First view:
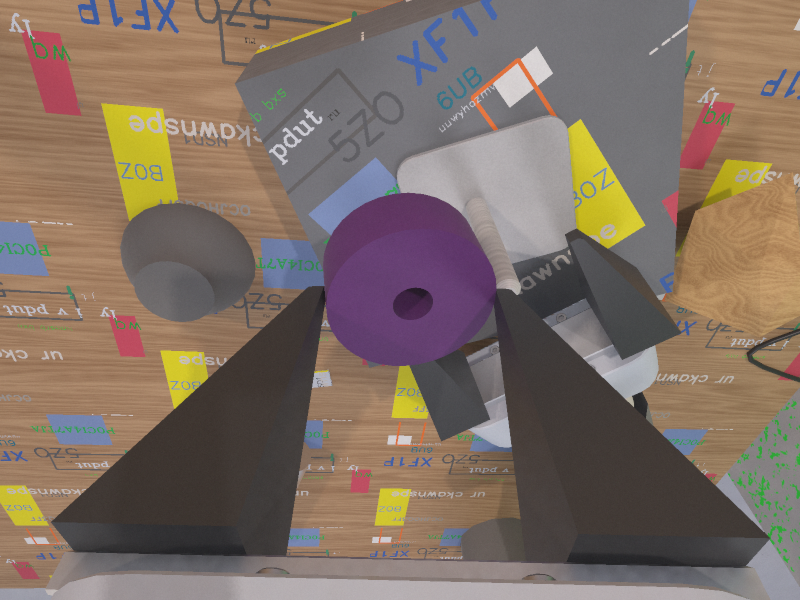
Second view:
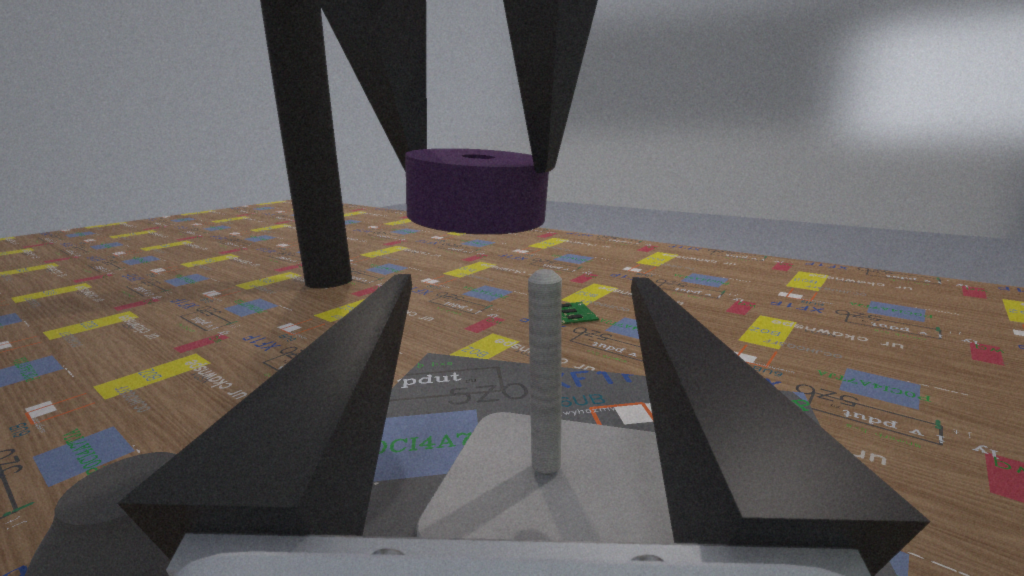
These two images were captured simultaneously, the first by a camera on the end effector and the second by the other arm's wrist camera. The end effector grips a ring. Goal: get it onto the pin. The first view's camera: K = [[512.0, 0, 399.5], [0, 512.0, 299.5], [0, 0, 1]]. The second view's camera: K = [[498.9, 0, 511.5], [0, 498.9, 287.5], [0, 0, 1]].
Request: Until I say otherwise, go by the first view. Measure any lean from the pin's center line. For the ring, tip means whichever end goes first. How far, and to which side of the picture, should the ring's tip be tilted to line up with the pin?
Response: 6° to the right
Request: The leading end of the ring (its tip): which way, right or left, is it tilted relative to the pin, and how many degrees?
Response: Left, 6°
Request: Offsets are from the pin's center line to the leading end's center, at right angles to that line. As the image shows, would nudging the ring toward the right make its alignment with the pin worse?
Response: No
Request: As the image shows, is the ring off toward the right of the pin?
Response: No
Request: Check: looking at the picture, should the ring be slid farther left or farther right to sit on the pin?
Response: Farther right
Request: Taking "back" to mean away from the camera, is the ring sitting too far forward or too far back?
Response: too far forward
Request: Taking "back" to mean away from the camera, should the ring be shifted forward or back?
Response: back
